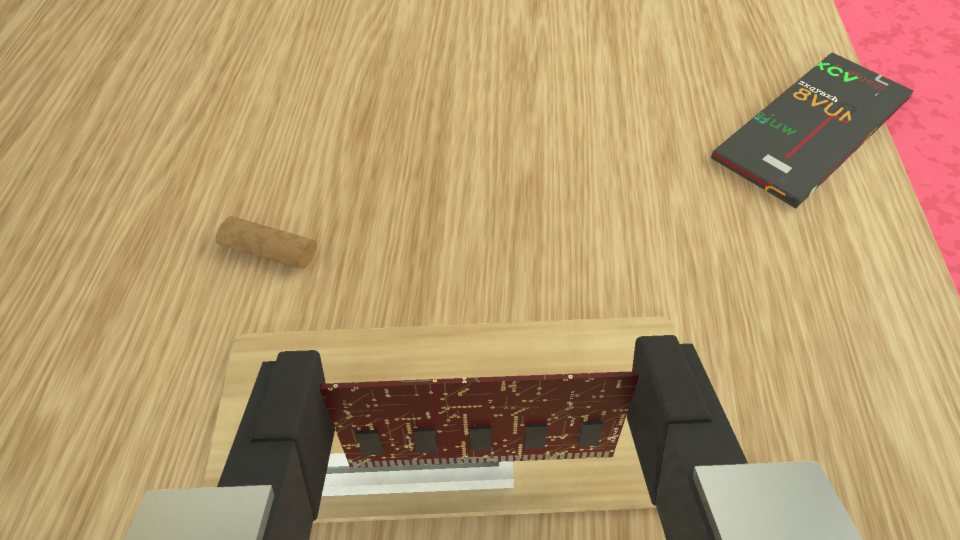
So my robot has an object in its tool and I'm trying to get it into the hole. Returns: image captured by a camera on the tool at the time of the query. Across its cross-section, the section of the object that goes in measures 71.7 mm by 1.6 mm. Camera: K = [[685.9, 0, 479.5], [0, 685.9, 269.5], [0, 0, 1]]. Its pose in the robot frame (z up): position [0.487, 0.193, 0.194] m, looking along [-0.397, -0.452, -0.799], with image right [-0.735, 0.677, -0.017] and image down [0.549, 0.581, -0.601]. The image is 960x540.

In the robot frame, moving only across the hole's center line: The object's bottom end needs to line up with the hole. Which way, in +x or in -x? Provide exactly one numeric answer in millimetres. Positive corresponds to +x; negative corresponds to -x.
+23
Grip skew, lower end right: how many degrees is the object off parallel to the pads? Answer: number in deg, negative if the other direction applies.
-0.4
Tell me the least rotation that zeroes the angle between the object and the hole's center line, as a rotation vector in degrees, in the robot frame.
[-1, 2, 0]
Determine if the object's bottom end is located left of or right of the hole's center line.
right
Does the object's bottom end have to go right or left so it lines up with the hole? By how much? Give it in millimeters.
left, 30 mm
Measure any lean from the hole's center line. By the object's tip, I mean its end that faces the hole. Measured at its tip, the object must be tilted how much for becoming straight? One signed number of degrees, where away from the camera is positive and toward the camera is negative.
+2.1°
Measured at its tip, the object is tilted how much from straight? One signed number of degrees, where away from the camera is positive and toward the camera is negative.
-2.1°
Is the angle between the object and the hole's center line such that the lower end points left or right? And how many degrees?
left, 0.8 deg
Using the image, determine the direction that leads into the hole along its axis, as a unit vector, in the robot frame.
[0.00, 0.00, -1.00]
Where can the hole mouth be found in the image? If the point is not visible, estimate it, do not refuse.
x=369, y=468
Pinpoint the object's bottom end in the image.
x=481, y=460
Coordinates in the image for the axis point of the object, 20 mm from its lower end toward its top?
x=480, y=426
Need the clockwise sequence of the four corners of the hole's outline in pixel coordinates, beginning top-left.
x=244, y=470, x=495, y=459, x=495, y=466, x=242, y=477
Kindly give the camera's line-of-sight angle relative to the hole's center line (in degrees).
23.0 deg
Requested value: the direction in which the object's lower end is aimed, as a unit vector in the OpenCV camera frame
[0.01, 0.63, 0.77]
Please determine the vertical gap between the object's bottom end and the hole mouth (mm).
4 mm
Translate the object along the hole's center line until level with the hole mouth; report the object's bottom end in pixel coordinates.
x=481, y=465
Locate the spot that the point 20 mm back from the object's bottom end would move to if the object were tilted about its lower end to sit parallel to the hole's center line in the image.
x=480, y=429
